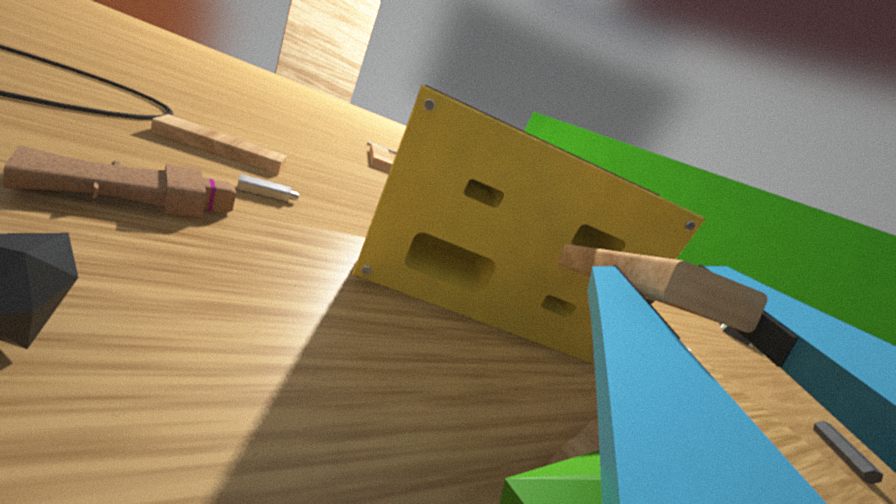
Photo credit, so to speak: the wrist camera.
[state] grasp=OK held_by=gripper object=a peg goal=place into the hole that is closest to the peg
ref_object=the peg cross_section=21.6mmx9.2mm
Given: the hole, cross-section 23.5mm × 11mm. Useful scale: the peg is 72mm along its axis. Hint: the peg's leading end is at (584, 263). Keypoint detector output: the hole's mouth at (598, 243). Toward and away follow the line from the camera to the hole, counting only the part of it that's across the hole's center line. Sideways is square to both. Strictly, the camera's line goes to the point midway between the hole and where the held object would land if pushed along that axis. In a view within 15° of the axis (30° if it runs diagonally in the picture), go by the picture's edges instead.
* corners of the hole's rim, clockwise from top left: (582, 222), (628, 242), (614, 263), (569, 244)
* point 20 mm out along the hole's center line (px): (618, 261)
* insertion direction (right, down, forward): [0.00, -0.38, 0.92]
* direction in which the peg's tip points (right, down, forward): [-0.01, -0.07, 1.00]

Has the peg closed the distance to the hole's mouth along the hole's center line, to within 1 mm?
no
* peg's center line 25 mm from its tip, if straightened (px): (610, 292)
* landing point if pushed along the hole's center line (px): (574, 251)

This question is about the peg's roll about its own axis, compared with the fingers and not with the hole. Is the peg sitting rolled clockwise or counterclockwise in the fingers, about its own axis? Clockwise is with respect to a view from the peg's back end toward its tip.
clockwise

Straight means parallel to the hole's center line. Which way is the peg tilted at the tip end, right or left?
Left

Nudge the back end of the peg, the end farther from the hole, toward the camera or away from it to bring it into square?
Away from it

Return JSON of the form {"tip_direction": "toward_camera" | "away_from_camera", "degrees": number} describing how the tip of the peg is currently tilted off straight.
{"tip_direction": "away_from_camera", "degrees": 12.7}

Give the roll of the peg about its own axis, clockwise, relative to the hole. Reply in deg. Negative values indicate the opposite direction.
-1.6

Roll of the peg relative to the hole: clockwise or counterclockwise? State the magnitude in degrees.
1.6 degrees counterclockwise
